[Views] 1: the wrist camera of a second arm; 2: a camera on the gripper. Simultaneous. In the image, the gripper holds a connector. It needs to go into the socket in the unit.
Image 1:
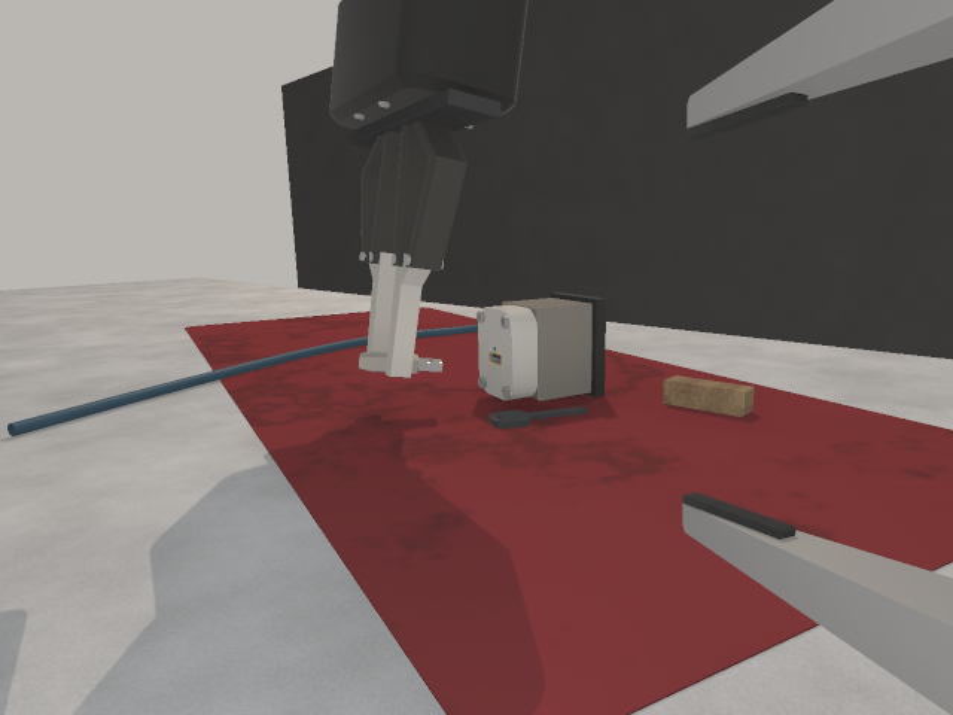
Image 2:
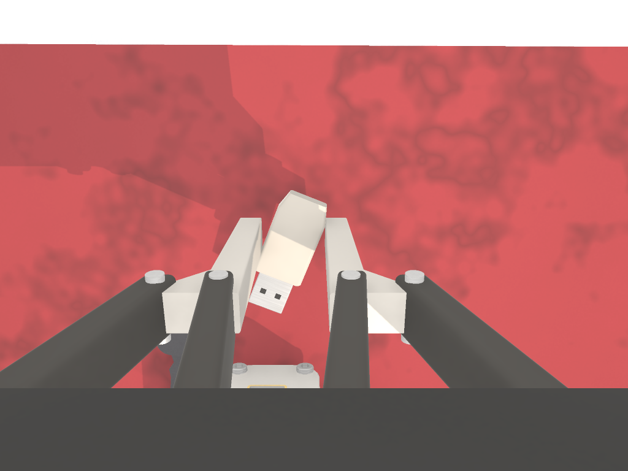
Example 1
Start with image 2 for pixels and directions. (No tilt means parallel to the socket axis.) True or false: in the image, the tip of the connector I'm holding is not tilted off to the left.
False
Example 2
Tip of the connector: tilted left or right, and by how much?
Left by 21°
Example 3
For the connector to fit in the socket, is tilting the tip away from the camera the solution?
No
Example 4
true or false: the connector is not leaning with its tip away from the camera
false
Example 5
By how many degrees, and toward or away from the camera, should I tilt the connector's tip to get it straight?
9 degrees, toward the camera.
